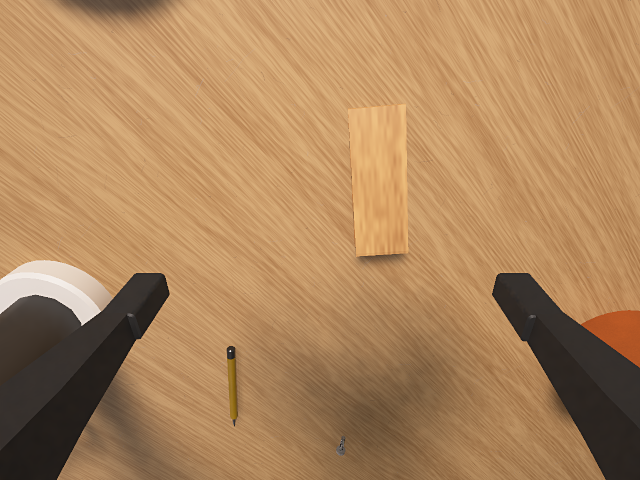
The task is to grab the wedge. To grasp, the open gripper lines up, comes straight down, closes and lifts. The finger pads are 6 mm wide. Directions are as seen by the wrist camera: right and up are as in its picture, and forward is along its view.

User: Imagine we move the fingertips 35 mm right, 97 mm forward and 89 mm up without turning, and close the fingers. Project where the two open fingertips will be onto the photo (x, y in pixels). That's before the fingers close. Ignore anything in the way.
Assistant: (294, 114) and (473, 112)

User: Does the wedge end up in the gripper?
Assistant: No

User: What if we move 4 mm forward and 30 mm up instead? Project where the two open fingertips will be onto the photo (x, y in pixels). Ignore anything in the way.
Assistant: (172, 194) and (488, 191)

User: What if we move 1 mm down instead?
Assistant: (168, 287) and (493, 287)

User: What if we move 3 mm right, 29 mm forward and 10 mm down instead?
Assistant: (206, 299) and (467, 299)

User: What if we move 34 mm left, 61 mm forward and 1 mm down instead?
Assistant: (150, 271) and (362, 271)

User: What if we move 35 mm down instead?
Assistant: (168, 390) and (493, 393)

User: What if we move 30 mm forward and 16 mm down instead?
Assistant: (198, 314) and (457, 315)
